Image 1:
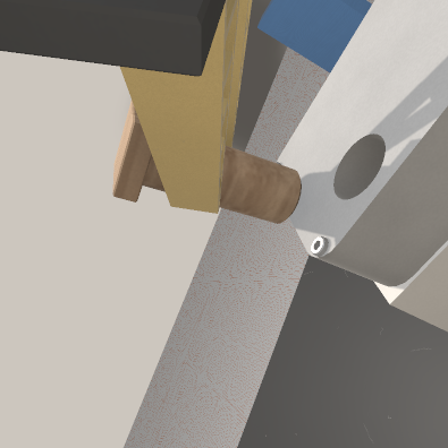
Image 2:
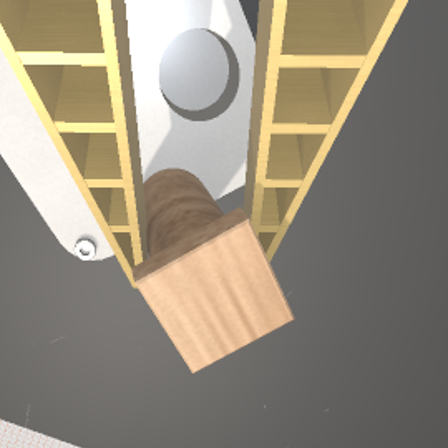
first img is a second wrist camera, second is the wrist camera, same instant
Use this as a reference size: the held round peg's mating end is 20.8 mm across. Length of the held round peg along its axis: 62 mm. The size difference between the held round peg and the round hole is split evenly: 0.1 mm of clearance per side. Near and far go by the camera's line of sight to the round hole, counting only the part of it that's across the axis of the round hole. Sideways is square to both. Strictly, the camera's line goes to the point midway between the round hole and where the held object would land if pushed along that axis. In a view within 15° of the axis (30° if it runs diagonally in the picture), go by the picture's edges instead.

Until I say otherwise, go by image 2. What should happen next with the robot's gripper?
Tilt the held round peg's rear end 6° left and 3° up in the image, pivoting on its leading end. Move the held round peg 8 mm right and 31 mm up in the image. Then guide it straight in.
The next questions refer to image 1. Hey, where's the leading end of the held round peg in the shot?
x=287, y=197
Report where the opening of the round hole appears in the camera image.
x=357, y=167
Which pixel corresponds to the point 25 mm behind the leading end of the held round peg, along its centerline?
x=227, y=178
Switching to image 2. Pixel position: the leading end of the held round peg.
x=172, y=205
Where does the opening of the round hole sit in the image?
x=199, y=76
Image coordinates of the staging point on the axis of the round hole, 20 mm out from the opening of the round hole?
x=206, y=83
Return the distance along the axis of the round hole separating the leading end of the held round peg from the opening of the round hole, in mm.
3
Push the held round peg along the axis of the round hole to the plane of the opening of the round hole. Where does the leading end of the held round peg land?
x=171, y=202
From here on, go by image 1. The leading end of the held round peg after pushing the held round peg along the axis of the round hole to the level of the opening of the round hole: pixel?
x=294, y=200
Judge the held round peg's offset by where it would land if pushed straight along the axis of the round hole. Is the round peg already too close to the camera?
No
